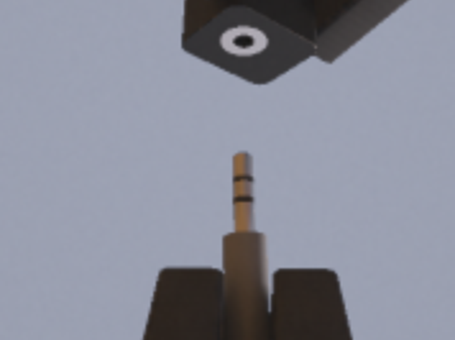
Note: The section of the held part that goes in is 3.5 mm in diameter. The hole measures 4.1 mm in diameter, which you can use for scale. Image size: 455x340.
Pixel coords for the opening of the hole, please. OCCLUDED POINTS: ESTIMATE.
(243, 41)
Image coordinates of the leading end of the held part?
(242, 155)
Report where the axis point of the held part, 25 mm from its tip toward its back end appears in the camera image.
(246, 310)
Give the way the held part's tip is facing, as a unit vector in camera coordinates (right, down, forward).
[-0.02, -0.88, 0.47]
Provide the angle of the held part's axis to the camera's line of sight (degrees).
67°
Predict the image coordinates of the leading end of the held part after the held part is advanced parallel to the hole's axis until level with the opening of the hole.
(243, 42)
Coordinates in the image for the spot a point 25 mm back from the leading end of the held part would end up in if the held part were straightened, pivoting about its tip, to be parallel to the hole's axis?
(240, 307)
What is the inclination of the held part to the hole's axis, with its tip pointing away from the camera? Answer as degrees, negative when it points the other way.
-4
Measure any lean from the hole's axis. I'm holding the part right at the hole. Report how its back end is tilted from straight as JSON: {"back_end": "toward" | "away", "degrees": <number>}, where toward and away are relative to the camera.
{"back_end": "away", "degrees": 4}
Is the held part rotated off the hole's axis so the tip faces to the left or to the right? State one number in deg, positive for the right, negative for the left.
-2
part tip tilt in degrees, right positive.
-2
